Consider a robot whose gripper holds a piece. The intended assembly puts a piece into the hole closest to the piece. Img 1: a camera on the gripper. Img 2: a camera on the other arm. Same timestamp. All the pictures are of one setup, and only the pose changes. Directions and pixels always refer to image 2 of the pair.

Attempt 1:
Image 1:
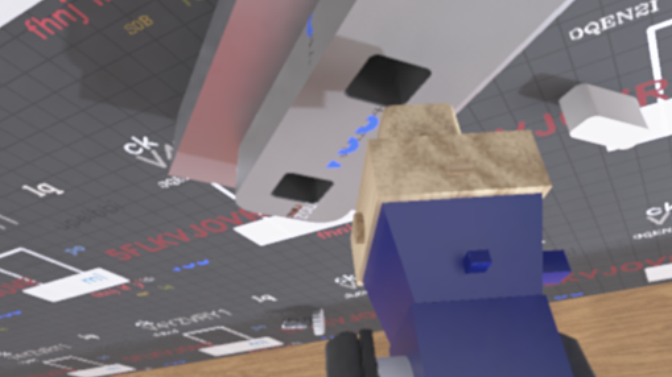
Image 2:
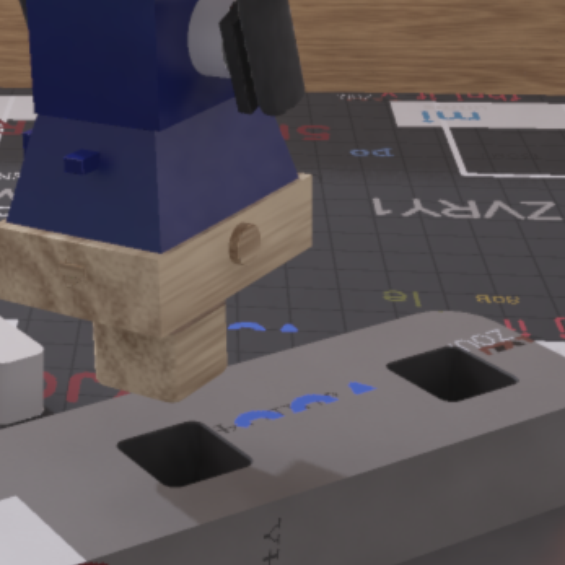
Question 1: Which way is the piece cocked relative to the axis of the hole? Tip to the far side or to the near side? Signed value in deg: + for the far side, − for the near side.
-2
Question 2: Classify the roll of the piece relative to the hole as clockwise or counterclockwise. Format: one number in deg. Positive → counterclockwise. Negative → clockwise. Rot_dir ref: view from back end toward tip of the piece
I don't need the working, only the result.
+22
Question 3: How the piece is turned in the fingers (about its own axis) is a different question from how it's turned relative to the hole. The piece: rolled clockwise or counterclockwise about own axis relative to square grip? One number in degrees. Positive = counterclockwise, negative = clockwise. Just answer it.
0
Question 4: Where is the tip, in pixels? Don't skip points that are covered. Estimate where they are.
(161, 376)
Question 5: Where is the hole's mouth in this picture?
(184, 453)
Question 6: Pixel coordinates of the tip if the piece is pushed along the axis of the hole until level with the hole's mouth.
(160, 442)
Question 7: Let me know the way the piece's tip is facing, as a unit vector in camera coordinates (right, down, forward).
[0.09, 0.94, 0.33]

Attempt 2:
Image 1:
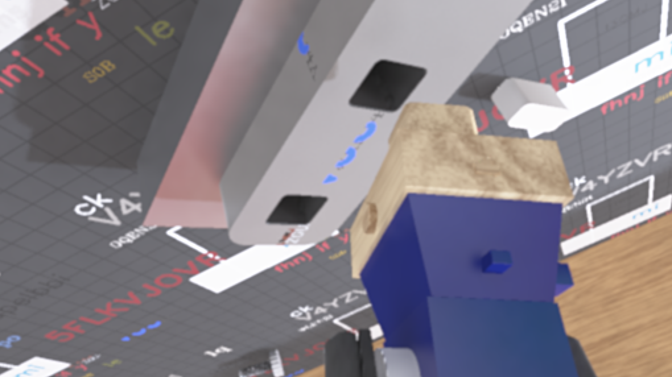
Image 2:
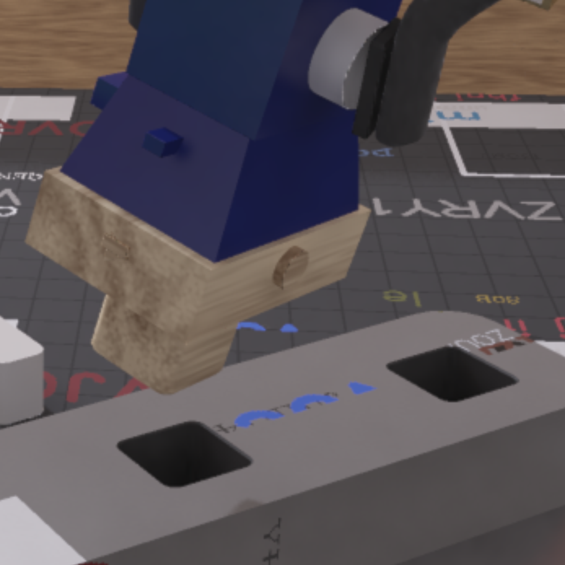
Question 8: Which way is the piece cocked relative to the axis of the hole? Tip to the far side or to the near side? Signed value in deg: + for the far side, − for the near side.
+3
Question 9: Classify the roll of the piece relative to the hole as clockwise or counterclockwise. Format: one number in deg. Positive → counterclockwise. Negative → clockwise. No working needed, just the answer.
+19
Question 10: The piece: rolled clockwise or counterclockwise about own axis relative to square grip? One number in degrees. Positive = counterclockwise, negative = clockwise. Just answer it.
-8
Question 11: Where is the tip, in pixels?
(155, 359)
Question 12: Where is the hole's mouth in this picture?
(184, 453)
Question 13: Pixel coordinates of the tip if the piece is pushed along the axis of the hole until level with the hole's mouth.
(153, 462)
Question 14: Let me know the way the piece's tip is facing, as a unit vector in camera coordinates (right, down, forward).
[-0.20, 0.86, 0.46]

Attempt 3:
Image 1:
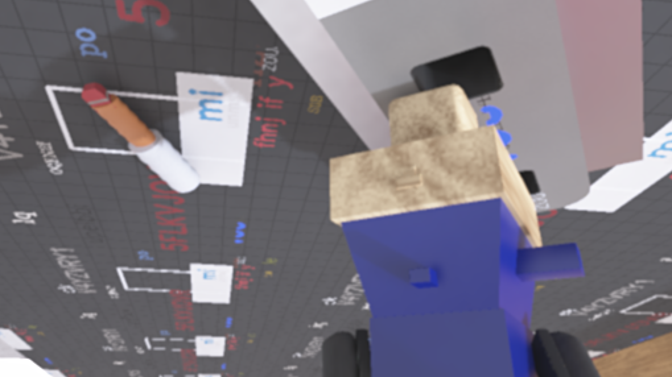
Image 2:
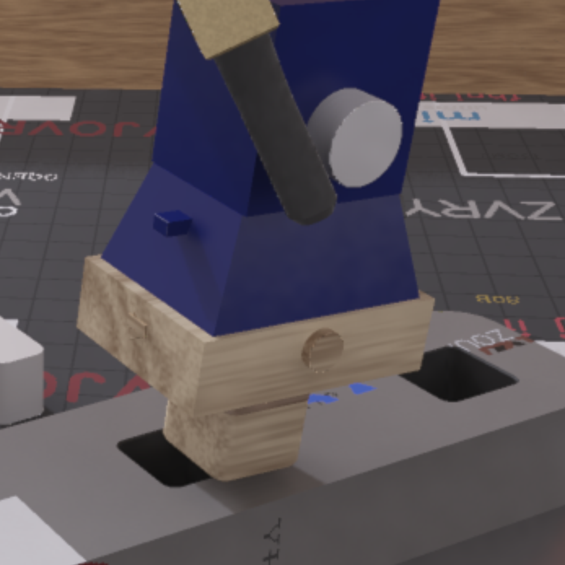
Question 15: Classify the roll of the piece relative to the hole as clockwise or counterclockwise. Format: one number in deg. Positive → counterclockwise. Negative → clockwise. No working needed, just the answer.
+1
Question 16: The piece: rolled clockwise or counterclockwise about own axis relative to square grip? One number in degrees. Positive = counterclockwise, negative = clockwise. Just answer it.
+29
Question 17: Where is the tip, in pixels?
(229, 449)
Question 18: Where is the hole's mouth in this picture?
(184, 453)
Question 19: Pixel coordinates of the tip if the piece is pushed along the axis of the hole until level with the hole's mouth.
(228, 466)
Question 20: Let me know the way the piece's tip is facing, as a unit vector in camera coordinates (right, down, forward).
[-0.06, 0.92, 0.39]

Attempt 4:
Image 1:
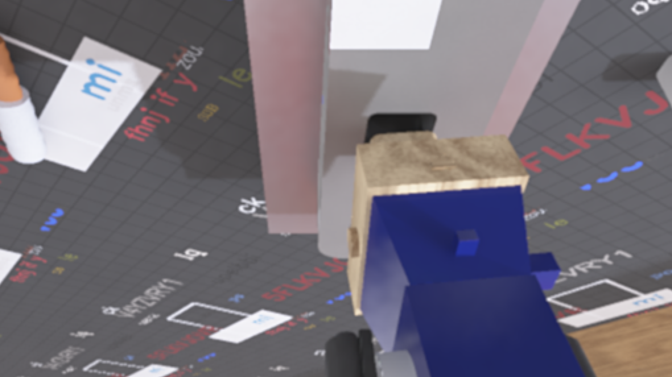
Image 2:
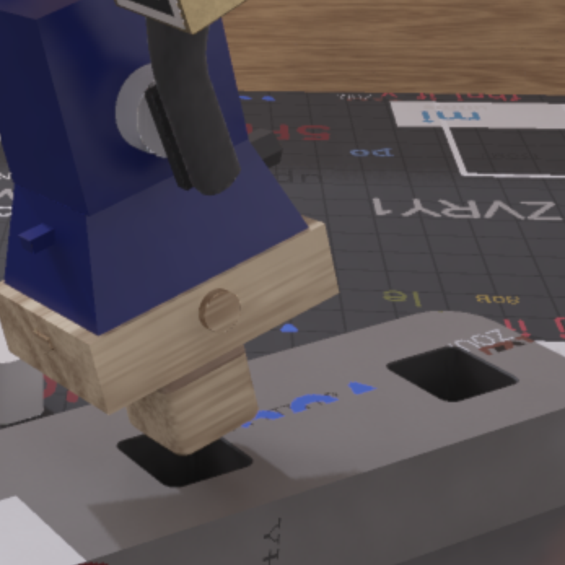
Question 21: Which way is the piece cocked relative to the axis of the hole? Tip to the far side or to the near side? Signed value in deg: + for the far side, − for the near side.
+4
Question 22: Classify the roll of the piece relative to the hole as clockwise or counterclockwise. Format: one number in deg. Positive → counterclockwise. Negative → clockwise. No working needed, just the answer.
0
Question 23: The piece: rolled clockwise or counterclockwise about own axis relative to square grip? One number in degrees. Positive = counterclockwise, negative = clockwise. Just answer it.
+1
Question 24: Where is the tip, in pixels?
(194, 419)
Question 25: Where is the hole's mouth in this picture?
(184, 453)
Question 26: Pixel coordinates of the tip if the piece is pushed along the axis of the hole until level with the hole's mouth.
(193, 450)
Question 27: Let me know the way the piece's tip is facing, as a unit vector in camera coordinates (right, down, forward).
[0.29, 0.88, 0.38]

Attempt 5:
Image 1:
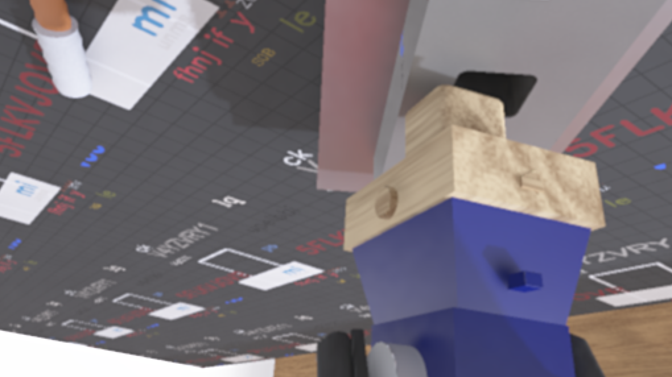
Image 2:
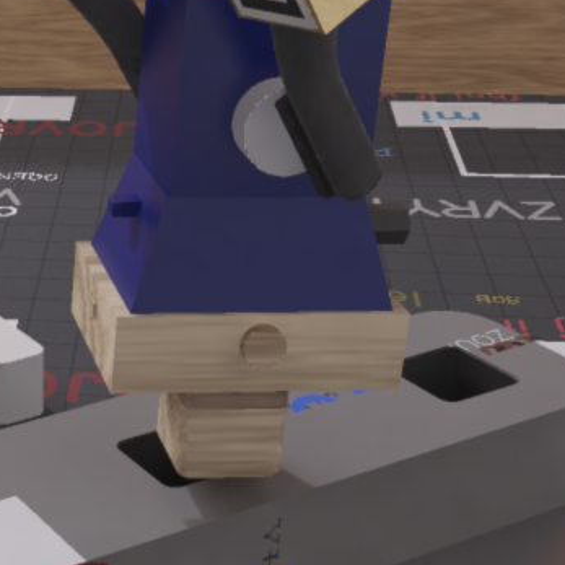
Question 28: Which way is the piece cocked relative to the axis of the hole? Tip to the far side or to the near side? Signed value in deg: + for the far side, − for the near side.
-3
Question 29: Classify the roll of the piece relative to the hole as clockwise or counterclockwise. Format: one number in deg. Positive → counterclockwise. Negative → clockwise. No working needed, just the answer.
-21
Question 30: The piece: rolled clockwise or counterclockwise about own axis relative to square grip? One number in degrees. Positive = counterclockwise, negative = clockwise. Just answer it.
-20
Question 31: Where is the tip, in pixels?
(216, 453)
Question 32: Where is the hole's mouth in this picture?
(184, 453)
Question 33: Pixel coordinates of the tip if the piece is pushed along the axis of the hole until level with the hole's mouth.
(215, 475)
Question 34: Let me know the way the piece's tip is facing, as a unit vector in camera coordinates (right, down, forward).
[-0.02, 0.94, 0.34]
